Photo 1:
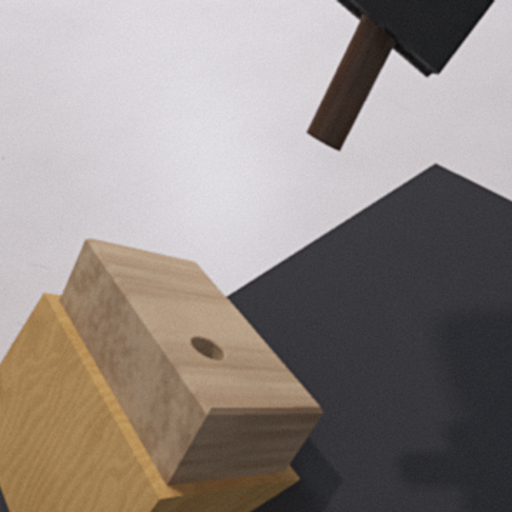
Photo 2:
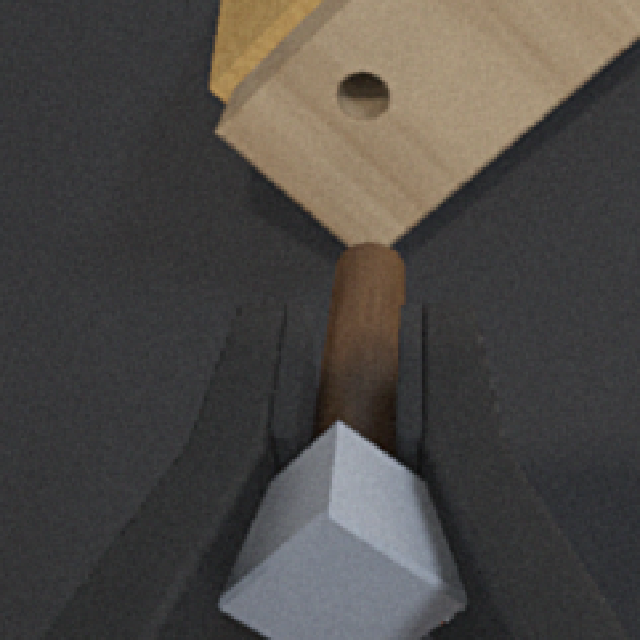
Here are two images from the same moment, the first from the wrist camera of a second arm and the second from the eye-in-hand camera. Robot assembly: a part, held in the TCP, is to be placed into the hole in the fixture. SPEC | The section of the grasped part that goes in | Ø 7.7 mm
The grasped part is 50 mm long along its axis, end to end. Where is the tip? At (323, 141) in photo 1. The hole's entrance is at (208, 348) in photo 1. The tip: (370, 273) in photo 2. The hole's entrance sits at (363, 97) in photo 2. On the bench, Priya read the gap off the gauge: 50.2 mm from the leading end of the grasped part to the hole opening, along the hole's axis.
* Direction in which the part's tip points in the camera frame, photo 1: [-0.47, 0.81, 0.35]
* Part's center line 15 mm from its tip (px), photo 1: (359, 68)
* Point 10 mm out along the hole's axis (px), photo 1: (228, 311)

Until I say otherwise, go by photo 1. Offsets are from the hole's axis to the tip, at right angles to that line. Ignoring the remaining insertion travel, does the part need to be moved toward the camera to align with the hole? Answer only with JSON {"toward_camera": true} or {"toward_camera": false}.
{"toward_camera": true}

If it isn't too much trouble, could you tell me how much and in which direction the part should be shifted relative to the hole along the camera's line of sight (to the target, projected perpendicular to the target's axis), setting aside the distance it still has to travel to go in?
3.2 mm toward the camera

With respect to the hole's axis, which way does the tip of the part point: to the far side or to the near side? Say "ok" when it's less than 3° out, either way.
ok
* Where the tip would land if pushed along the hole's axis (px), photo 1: (212, 343)
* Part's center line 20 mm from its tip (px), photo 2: (361, 376)
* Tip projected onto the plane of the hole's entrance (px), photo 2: (384, 98)
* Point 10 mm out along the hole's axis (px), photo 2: (359, 124)
